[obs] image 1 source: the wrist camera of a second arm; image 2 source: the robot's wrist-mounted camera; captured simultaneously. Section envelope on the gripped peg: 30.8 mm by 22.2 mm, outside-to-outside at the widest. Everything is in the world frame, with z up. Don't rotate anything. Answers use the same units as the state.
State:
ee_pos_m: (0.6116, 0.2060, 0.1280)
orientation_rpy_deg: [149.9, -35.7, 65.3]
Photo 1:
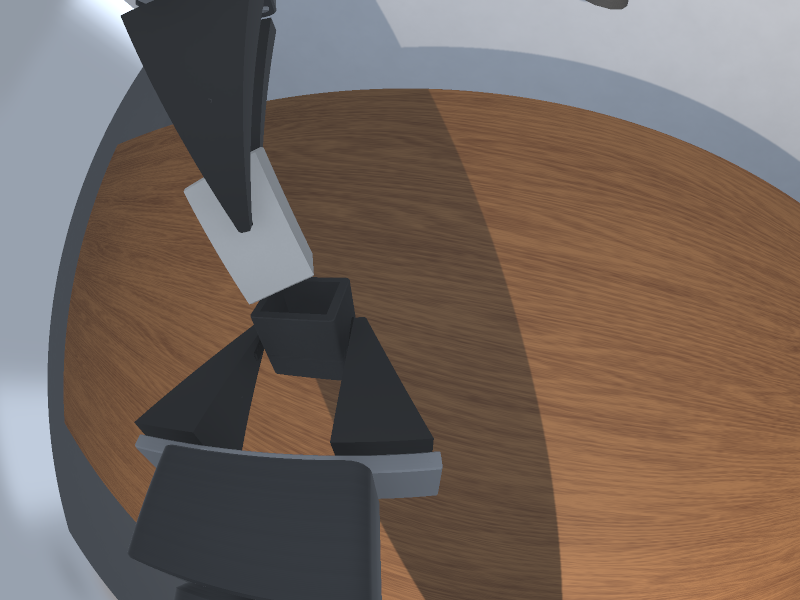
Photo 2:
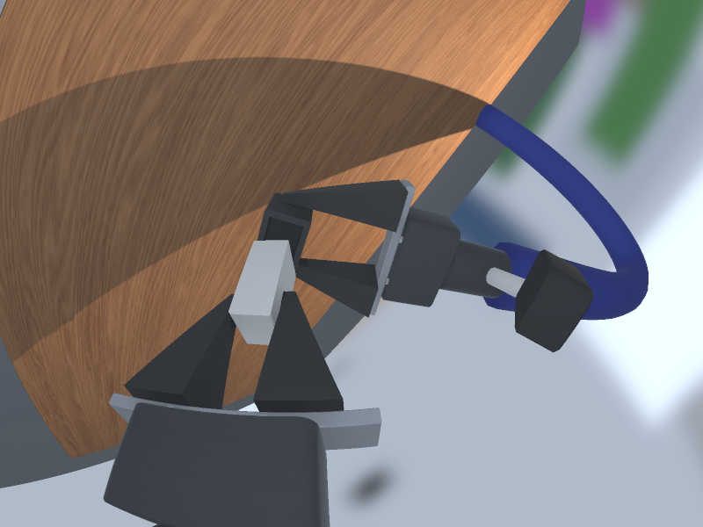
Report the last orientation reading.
[149.9, -35.7, 65.3]

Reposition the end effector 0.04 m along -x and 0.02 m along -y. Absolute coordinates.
(0.5716, 0.1860, 0.1280)
